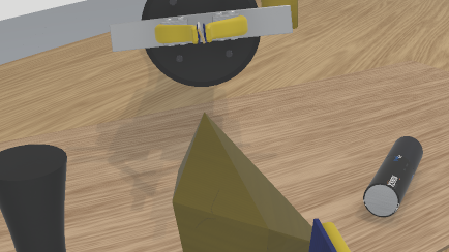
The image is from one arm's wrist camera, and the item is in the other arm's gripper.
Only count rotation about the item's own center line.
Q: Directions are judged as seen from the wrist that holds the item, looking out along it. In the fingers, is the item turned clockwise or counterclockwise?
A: clockwise

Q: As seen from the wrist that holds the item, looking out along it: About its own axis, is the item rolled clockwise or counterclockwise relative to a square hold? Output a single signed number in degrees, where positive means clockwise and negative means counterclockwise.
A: 16

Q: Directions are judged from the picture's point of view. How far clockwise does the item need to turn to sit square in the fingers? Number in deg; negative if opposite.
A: 16
